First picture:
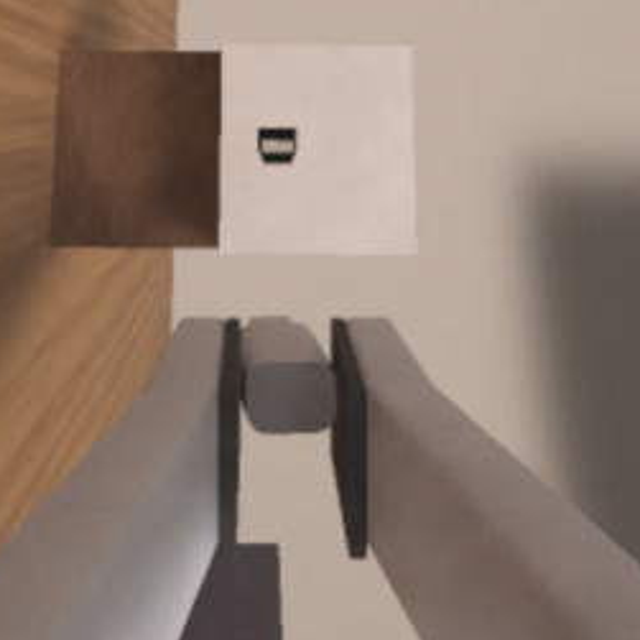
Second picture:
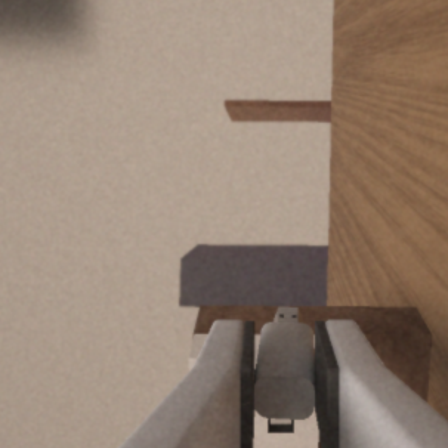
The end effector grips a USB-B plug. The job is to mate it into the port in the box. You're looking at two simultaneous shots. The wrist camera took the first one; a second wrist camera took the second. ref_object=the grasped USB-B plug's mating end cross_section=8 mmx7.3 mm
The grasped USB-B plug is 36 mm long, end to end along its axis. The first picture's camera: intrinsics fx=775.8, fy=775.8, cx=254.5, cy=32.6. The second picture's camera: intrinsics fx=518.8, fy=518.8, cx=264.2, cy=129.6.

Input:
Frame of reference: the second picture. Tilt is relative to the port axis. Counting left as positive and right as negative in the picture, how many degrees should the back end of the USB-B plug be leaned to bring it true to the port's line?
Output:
-4°
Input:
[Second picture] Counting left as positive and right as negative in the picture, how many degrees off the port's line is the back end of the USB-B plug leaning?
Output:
4°
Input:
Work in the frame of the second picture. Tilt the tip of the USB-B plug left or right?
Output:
Left
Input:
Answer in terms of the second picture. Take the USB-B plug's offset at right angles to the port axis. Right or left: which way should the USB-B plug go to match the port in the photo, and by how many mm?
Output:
Left, 4.2 mm
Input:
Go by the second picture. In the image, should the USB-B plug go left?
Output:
Yes
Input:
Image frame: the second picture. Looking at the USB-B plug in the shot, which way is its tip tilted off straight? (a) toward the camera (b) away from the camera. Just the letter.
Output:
b
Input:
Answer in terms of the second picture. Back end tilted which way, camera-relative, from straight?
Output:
Toward the camera.
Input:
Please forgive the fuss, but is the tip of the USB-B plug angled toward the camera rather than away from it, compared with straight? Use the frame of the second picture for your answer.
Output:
No
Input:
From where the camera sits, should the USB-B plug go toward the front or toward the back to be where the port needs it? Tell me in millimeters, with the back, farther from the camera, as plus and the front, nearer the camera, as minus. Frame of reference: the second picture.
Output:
+36.8 mm
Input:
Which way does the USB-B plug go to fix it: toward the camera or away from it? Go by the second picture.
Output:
Away from the camera, 36.8 mm.
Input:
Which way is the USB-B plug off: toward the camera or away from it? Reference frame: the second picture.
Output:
Toward the camera, 36.8 mm.
